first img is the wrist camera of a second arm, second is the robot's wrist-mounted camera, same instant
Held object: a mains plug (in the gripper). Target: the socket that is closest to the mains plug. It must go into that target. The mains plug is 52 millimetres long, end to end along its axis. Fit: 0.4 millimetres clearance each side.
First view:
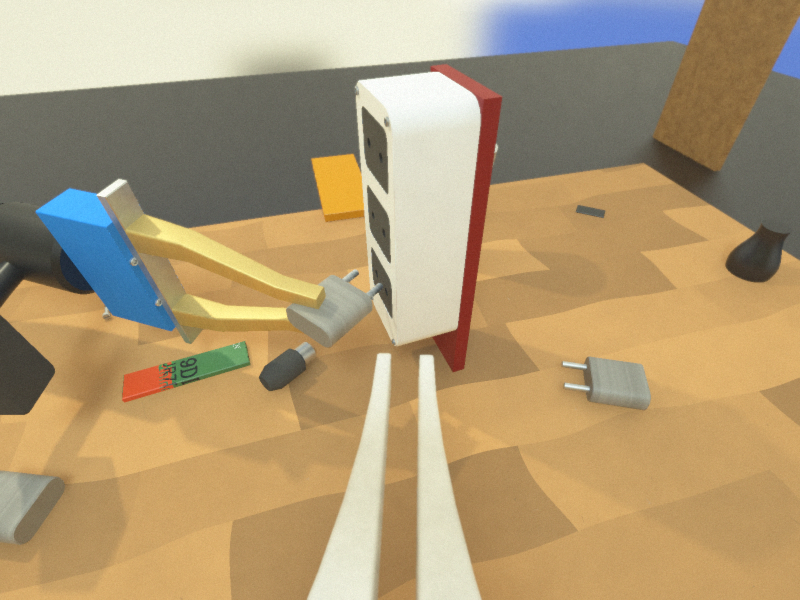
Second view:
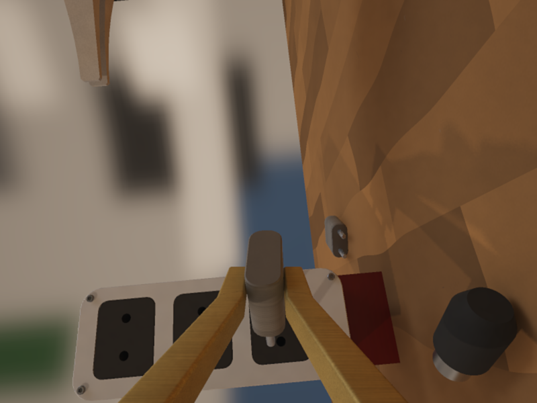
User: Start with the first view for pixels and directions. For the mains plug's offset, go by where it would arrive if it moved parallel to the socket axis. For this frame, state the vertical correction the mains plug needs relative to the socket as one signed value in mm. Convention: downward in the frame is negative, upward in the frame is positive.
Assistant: -4 mm
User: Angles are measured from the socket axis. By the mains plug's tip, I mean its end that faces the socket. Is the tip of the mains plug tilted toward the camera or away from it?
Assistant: away
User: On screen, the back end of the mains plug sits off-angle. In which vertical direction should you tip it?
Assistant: Up
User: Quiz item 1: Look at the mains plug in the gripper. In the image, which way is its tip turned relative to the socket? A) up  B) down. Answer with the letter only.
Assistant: A
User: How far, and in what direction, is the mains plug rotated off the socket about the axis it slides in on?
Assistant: 5.1 degrees clockwise
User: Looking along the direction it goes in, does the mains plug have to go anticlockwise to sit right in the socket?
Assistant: Yes
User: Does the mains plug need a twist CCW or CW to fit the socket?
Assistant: It needs a 5.1° twist CCW.
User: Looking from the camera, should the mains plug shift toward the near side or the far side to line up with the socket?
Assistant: Far side
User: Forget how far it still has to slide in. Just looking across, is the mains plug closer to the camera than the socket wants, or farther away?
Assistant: closer
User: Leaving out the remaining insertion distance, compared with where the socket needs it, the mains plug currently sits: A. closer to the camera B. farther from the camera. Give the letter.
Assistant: A
